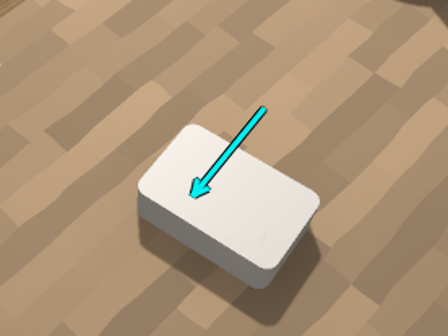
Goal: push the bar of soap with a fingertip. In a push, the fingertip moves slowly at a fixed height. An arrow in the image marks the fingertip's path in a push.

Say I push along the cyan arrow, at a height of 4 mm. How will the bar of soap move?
It slides, and turns counterclockwise by about 30° (seen from above).
